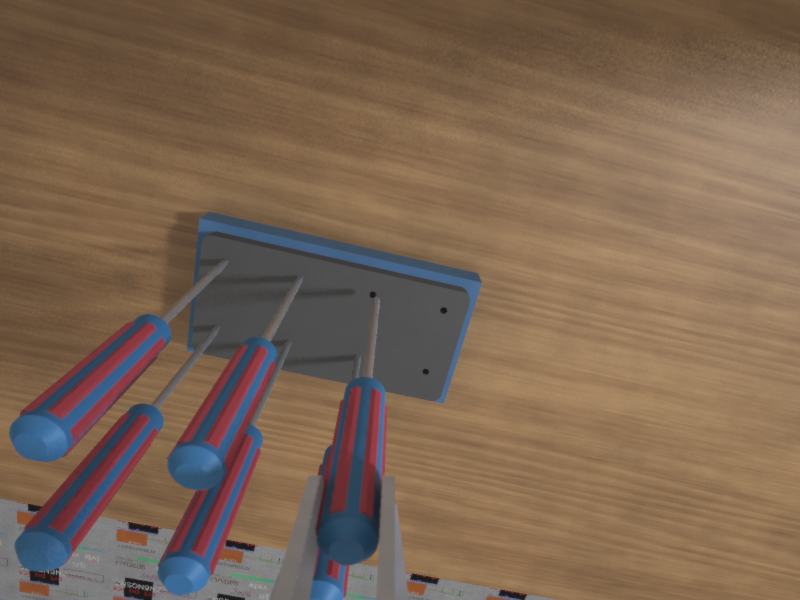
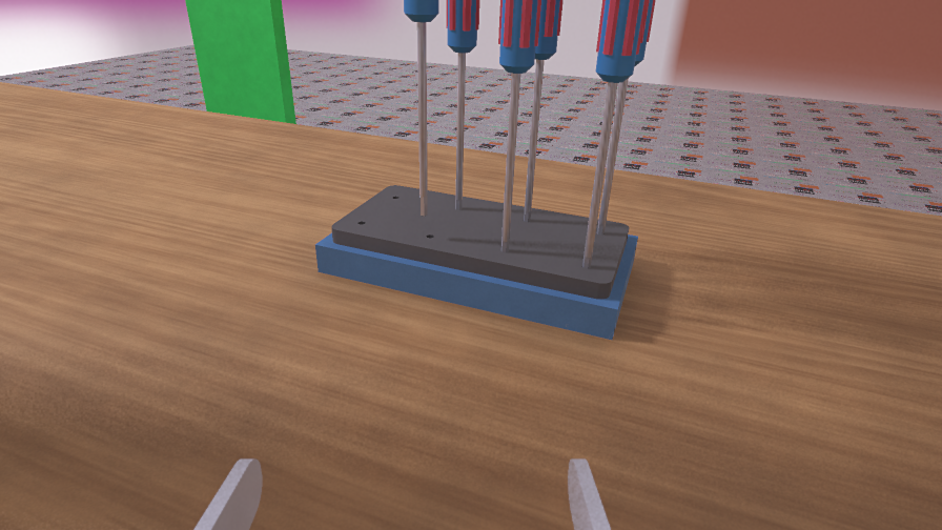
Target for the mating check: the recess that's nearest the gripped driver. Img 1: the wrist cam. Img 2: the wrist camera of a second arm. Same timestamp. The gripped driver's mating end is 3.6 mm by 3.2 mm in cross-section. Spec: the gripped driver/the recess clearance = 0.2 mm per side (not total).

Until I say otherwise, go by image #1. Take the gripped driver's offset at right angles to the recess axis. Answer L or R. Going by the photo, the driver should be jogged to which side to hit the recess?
L
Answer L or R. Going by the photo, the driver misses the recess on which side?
R
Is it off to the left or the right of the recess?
right
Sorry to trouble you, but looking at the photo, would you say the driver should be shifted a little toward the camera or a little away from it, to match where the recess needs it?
away
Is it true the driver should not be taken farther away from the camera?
No
